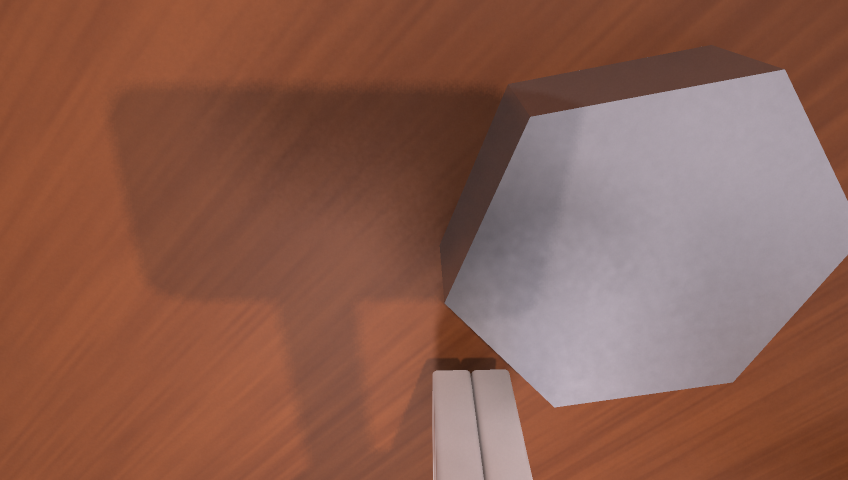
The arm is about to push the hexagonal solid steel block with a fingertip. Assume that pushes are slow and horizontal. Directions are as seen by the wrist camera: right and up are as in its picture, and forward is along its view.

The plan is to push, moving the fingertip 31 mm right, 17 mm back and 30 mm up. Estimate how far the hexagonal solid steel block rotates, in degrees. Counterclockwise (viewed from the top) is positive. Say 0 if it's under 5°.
29

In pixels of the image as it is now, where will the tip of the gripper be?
(657, 267)

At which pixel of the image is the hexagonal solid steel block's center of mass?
(626, 241)
